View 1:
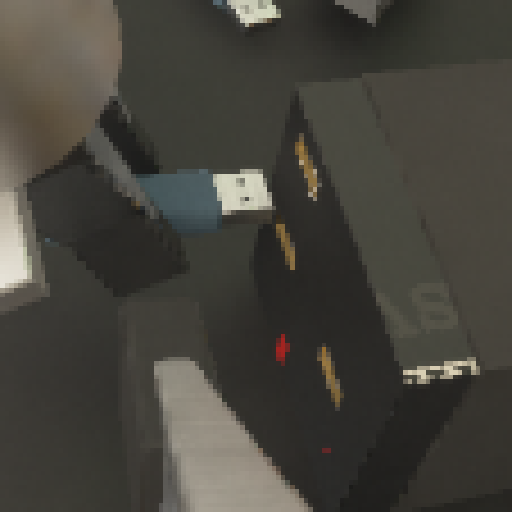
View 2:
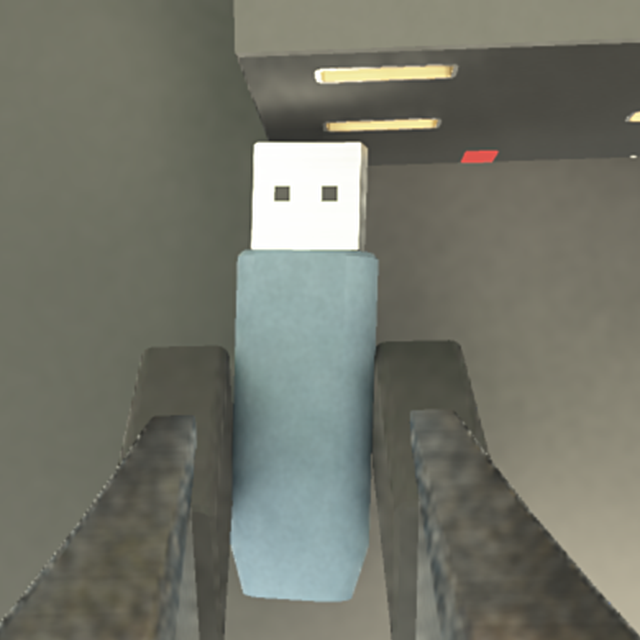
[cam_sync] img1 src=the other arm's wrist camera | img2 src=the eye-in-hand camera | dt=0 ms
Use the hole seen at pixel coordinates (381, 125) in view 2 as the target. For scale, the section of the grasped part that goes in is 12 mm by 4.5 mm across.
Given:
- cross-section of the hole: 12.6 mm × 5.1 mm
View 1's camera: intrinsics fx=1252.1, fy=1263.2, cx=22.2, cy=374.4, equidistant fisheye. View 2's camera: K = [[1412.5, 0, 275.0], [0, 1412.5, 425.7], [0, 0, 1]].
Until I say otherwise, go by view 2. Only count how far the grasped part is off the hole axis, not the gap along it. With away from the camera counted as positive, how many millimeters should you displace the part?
7 mm

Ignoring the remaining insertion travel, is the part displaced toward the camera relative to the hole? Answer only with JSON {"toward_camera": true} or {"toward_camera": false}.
{"toward_camera": true}

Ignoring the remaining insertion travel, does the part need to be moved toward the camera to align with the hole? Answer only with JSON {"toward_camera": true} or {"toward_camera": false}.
{"toward_camera": false}

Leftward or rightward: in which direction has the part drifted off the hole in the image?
Leftward

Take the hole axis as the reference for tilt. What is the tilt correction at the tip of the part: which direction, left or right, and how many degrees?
Left, 3°

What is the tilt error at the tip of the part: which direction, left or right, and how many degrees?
Right, 3°
